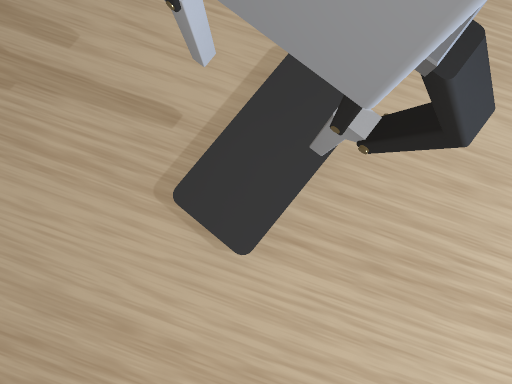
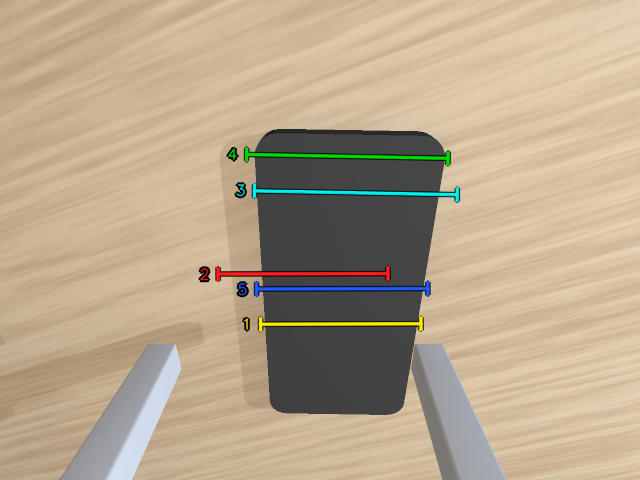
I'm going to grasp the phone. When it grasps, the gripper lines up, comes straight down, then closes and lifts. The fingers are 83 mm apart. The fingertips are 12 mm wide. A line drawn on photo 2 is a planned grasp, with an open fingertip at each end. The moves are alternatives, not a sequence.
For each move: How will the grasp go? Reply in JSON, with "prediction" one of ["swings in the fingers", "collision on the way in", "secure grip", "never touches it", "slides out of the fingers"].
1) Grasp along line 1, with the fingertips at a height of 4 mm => {"prediction": "secure grip"}
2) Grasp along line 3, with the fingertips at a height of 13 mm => {"prediction": "never touches it"}
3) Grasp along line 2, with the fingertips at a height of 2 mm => {"prediction": "collision on the way in"}
